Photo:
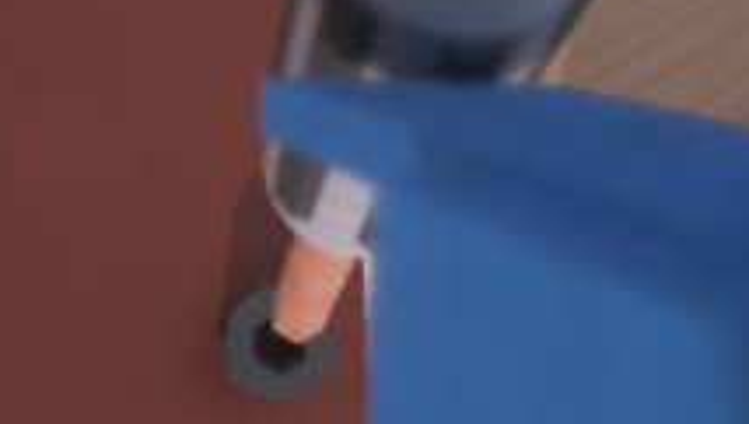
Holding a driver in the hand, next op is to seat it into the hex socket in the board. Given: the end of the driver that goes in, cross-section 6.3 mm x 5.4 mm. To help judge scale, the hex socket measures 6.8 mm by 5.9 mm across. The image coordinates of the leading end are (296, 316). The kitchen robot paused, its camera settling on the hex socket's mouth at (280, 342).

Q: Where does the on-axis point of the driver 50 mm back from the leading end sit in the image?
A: (334, 223)
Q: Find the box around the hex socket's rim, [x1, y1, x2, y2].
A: [255, 315, 305, 370]
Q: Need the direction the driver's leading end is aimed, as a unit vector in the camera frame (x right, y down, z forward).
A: [0.02, 0.40, 0.92]
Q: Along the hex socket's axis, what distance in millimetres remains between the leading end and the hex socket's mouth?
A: Can't tell exactly when looking along the axis: probably 0 to 24 mm. A side view would settle it.
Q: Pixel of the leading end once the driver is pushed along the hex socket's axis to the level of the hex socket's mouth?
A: (277, 314)
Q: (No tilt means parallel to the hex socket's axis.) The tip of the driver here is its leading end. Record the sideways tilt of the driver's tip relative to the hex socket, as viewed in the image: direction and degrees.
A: Right, 4.7°
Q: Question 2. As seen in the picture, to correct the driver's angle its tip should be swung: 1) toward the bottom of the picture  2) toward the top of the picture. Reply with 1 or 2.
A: 2
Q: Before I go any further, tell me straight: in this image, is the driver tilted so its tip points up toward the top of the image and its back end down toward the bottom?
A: No
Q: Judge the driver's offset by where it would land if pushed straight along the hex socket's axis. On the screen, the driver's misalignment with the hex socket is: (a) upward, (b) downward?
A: (a) upward
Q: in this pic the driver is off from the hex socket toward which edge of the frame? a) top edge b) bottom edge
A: a
